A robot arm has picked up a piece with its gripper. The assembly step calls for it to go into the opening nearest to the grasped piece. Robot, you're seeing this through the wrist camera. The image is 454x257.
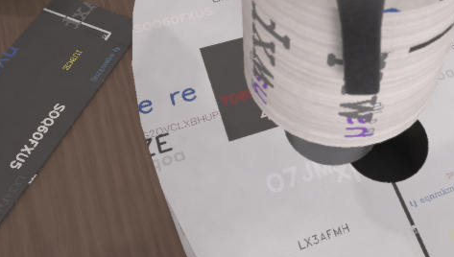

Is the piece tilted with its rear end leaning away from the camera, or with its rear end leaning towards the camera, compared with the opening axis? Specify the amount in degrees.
Away, 4°
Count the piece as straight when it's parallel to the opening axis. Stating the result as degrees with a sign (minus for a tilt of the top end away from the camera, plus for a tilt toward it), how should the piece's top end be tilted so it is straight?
+4°
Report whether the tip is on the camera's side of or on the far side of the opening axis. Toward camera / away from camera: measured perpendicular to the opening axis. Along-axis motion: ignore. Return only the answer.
Camera's side
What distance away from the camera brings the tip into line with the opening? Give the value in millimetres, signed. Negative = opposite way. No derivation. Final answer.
+10
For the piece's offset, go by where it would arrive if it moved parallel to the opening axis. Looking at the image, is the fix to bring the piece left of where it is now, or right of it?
The fix is to bring it right.
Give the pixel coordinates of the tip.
(331, 124)
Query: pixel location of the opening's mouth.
(385, 141)
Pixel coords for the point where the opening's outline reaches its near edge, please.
(376, 181)
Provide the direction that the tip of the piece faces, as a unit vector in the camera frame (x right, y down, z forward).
[-0.12, 0.64, 0.76]
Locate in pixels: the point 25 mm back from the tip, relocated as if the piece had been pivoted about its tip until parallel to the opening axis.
(341, 66)
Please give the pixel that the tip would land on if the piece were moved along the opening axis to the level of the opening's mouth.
(325, 161)
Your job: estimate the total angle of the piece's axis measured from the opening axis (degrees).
4°
